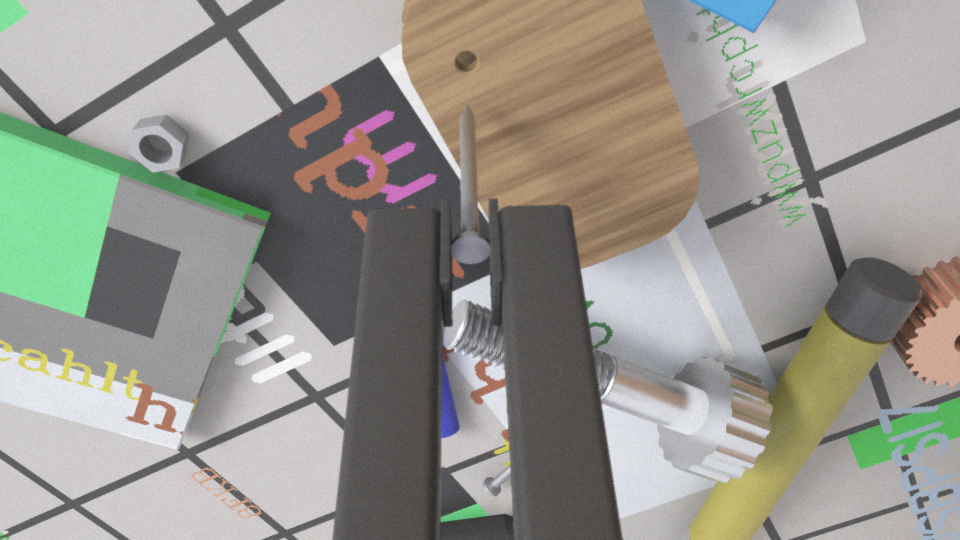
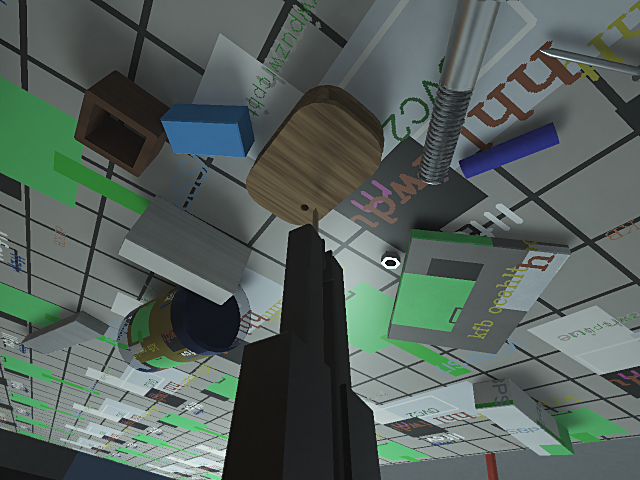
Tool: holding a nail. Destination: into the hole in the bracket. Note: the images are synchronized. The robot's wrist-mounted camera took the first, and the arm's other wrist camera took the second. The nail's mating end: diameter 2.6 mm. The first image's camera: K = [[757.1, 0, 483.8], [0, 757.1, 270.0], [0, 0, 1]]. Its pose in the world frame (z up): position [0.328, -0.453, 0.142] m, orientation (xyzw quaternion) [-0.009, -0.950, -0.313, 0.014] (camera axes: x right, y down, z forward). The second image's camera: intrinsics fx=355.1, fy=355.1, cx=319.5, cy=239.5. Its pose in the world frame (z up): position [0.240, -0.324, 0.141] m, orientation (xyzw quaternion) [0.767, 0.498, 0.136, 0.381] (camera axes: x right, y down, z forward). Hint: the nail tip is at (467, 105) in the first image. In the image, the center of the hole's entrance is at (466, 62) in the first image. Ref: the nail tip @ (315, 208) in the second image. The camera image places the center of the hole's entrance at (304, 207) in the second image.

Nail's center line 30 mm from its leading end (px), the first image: (470, 226)
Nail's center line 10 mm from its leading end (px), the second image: (315, 221)
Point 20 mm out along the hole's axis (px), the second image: (295, 237)
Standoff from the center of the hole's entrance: 2.7 mm
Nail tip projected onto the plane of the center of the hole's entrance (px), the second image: (316, 204)
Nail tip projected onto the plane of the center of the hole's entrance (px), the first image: (466, 98)

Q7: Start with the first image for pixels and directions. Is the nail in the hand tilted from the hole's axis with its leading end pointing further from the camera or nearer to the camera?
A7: Nearer

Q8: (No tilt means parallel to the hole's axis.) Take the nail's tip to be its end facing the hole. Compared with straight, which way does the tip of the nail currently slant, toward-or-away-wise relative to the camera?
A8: Toward the camera

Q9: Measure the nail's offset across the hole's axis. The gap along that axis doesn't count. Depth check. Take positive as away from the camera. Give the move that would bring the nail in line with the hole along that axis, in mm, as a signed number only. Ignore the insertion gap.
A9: -6.7

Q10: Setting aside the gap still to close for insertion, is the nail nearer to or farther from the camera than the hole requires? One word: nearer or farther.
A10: farther

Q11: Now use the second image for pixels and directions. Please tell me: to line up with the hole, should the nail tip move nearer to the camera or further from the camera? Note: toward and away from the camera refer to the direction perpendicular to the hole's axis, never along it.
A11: Further
